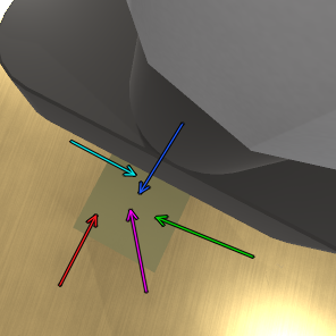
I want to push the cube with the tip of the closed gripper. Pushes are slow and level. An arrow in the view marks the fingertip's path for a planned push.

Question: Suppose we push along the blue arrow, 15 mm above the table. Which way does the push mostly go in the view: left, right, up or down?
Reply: down

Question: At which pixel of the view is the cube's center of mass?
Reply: (131, 207)

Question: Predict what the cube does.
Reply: It slides along with almost no turn.
